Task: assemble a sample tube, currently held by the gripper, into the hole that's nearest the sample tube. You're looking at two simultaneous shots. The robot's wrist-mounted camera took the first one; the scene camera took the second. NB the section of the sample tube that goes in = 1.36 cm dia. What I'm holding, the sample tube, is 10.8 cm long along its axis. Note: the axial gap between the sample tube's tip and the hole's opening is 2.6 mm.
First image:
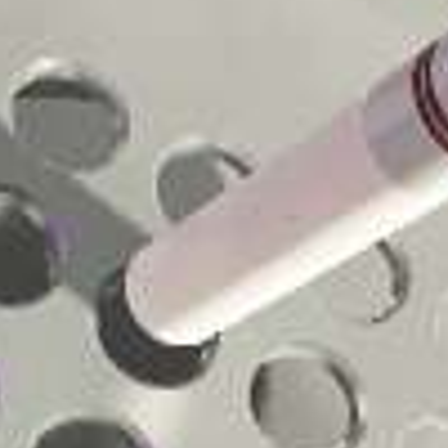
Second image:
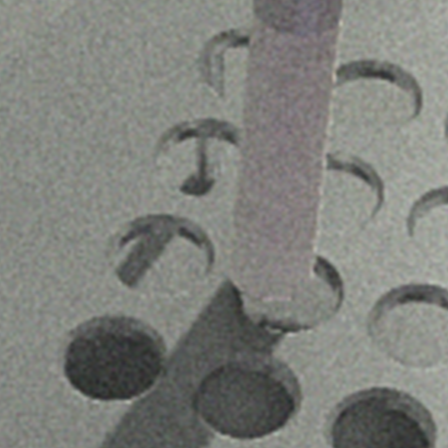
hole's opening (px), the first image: (155, 325)
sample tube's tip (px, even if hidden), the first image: (170, 295)
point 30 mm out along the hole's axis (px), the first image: (240, 229)
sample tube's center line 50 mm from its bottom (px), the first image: (398, 149)
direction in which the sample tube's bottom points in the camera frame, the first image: [-0.58, 0.48, 0.66]
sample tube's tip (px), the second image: (270, 275)
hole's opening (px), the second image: (290, 290)
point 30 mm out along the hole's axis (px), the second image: (296, 166)
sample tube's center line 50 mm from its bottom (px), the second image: (296, 27)
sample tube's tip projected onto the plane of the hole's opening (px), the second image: (269, 285)
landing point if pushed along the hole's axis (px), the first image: (163, 303)
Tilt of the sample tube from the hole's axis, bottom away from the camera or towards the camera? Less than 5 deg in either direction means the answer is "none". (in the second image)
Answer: towards
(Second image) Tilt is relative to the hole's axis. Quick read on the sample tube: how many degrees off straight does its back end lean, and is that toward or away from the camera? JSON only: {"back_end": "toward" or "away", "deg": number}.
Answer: {"back_end": "away", "deg": 9}
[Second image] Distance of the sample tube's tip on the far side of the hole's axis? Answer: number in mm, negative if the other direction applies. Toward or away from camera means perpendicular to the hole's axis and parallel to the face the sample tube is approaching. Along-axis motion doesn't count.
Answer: 0.8
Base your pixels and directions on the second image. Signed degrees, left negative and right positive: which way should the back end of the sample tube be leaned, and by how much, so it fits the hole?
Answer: -3°
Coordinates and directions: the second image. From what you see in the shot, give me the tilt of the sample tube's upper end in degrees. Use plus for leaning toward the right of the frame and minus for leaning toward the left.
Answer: 3°
